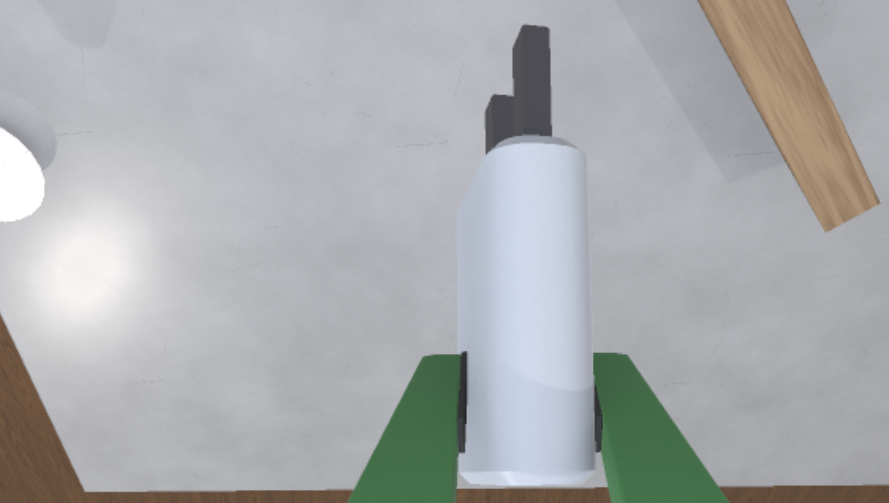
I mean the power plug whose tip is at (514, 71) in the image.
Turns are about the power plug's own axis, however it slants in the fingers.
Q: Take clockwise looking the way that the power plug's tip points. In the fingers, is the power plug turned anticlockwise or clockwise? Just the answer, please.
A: Clockwise
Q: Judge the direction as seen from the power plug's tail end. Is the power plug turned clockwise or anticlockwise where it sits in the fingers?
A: Clockwise
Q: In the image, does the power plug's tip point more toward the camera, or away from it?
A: Away
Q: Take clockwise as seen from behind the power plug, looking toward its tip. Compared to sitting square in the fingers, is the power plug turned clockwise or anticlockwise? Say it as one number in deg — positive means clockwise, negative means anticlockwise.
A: 11
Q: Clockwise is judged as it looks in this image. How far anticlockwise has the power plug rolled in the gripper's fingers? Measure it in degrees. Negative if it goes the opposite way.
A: -11
